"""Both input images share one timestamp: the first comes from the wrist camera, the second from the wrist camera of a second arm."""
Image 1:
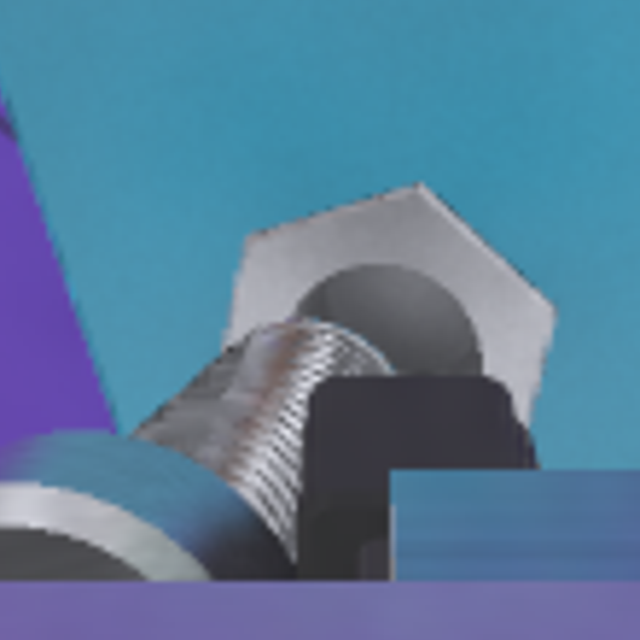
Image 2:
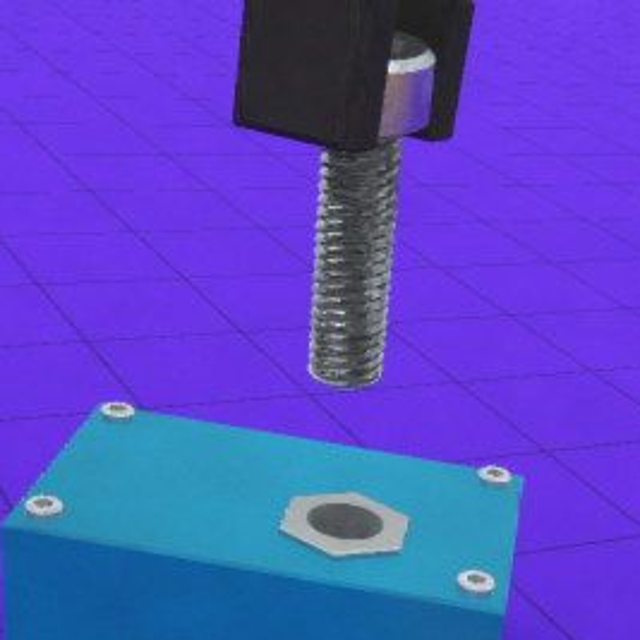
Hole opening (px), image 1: (380, 365)
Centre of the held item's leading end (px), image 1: (308, 422)
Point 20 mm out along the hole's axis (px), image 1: (349, 439)
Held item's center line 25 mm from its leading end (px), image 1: (192, 551)
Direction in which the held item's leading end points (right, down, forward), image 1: [0.20, -0.25, 0.95]
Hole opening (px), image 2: (345, 521)
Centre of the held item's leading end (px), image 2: (344, 374)
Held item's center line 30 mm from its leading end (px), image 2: (358, 184)
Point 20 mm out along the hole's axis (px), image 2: (358, 410)
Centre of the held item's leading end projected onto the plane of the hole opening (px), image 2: (328, 520)
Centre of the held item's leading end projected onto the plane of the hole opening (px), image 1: (355, 327)
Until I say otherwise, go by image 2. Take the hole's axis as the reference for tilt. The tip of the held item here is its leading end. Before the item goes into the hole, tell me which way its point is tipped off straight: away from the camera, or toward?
Away
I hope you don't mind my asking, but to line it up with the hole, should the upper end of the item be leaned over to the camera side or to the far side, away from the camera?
Far side
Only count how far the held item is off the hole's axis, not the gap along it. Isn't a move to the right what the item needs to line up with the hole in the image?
Yes
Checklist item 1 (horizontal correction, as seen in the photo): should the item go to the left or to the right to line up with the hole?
Right
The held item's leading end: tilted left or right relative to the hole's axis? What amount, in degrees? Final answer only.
Right, 2°
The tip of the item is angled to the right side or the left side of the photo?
It is angled to the right side.
